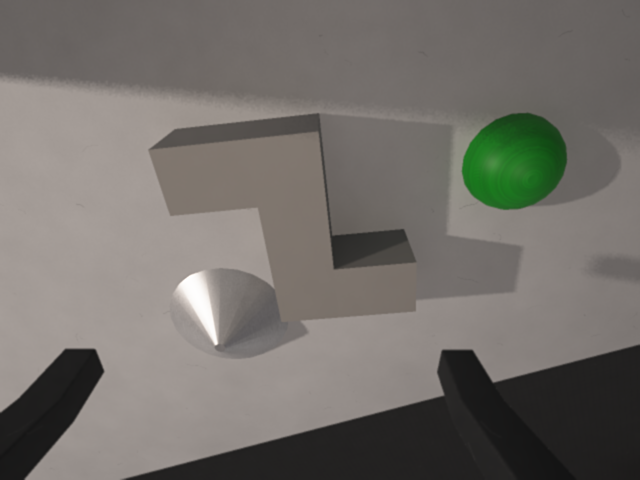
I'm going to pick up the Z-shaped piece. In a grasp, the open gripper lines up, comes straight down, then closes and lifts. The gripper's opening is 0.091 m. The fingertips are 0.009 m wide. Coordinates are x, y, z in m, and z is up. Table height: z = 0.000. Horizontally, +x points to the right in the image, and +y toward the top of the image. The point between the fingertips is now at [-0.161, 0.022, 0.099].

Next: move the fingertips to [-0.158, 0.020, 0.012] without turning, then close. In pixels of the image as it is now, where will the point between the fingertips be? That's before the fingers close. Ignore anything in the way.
[297, 219]

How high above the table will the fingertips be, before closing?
0.012 m

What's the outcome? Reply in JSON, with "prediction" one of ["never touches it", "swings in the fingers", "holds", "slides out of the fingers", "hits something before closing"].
{"prediction": "holds"}

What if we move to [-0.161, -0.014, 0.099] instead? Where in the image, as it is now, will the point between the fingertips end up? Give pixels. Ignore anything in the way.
[276, 442]

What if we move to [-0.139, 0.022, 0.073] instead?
[345, 300]
